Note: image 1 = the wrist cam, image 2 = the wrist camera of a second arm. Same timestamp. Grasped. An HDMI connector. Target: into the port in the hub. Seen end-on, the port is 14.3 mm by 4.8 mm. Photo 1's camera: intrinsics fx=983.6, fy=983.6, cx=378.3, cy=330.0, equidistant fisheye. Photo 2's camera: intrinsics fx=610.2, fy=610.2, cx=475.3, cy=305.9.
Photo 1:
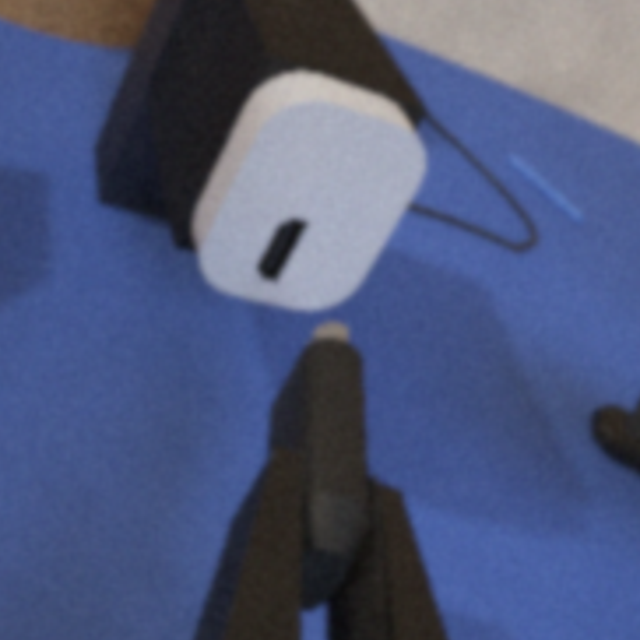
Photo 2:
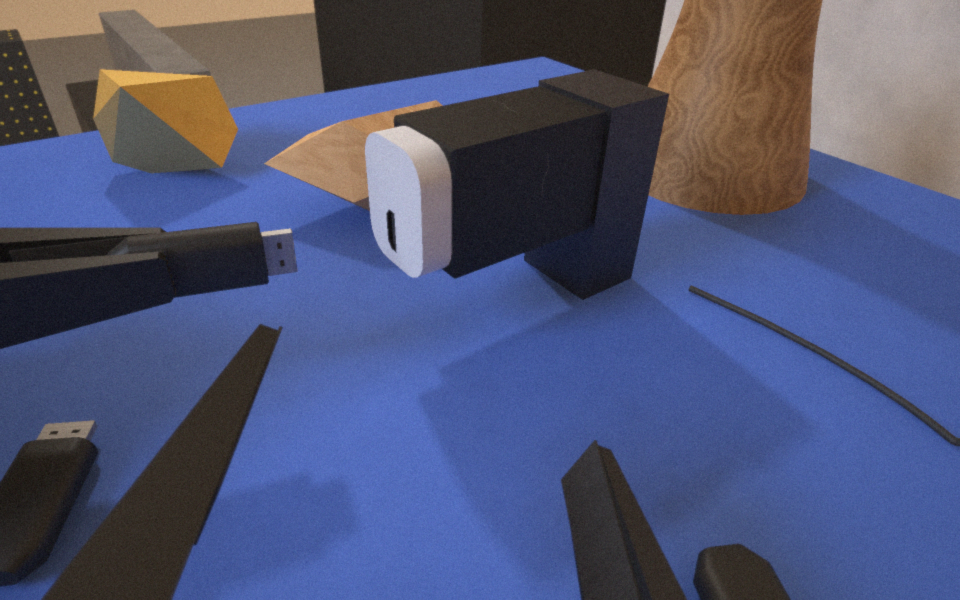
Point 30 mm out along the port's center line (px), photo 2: (307, 256)
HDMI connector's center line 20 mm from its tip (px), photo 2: (225, 258)
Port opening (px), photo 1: (280, 249)
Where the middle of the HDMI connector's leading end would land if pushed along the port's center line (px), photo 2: (388, 220)
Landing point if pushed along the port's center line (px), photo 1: (277, 236)
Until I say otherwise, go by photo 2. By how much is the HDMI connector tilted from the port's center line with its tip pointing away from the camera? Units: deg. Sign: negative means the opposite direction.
-13
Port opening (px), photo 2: (391, 230)
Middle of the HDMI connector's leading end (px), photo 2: (294, 249)
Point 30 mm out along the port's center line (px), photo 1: (315, 353)
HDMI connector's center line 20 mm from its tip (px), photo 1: (315, 430)
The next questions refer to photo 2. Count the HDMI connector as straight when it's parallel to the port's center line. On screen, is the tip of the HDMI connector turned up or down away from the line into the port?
down
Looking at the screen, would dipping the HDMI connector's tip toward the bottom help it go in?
No
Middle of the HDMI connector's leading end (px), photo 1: (316, 353)
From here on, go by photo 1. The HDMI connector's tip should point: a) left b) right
a
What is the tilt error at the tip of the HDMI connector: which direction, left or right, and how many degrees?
Right, 11°
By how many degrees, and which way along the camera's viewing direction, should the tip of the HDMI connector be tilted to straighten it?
12° toward the camera
